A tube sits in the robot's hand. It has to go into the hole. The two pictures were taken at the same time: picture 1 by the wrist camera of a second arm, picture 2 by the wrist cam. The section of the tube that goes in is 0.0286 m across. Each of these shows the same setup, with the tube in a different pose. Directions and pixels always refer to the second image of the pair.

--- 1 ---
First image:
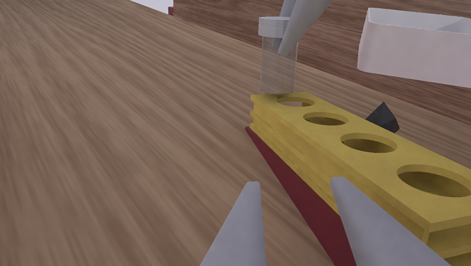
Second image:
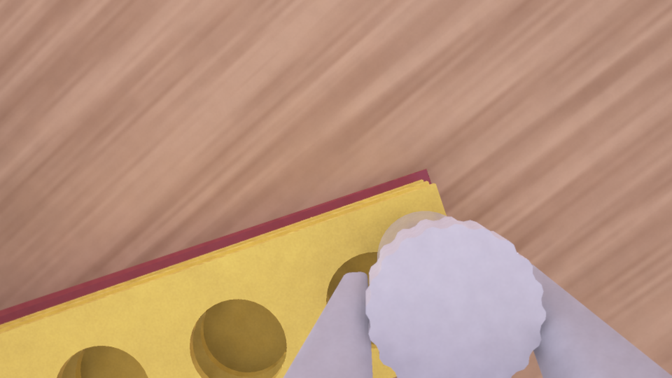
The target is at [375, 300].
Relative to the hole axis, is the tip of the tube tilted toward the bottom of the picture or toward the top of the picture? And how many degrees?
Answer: 0°
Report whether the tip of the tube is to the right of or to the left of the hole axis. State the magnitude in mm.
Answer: Right, 14.5 mm

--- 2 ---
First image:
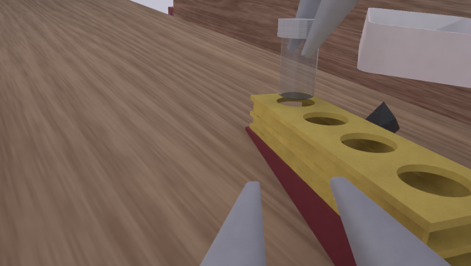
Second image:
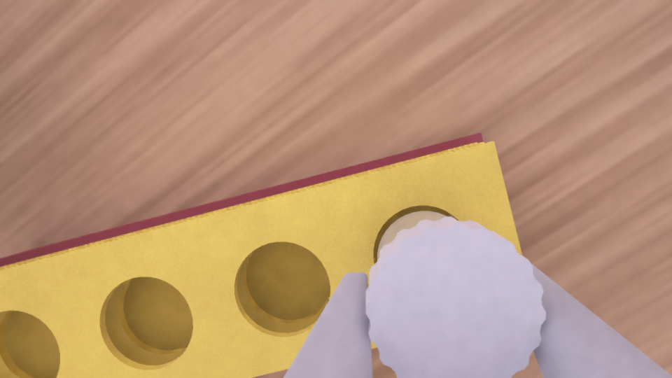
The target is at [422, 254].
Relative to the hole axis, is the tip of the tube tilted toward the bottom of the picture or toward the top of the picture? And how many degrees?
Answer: 0°
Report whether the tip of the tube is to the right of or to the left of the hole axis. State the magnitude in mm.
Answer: 0.0 mm
